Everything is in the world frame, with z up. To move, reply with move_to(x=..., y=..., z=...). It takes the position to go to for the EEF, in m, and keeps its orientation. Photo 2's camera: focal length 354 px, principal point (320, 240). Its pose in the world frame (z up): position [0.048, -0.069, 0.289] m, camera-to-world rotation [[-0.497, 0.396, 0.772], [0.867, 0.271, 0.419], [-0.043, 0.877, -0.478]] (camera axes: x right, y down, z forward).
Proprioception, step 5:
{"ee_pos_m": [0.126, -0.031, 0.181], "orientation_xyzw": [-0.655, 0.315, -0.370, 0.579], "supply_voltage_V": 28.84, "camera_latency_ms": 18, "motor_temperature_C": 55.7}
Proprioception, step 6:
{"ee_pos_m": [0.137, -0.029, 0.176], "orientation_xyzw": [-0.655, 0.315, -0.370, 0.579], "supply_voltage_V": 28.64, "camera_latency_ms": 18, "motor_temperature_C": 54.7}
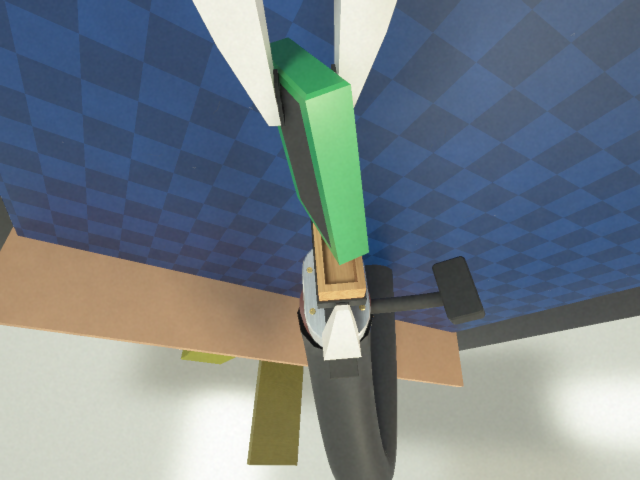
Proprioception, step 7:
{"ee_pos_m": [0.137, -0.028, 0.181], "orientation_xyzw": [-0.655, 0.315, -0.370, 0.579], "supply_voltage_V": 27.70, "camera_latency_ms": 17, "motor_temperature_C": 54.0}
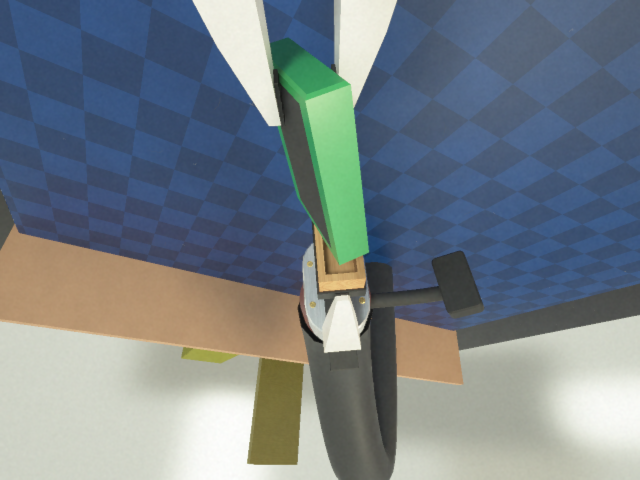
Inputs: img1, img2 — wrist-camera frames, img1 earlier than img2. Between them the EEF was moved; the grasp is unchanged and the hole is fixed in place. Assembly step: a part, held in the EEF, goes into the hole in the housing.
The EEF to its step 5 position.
move_to(x=0.126, y=-0.031, z=0.181)

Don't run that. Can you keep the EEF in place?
move_to(x=0.137, y=-0.028, z=0.181)
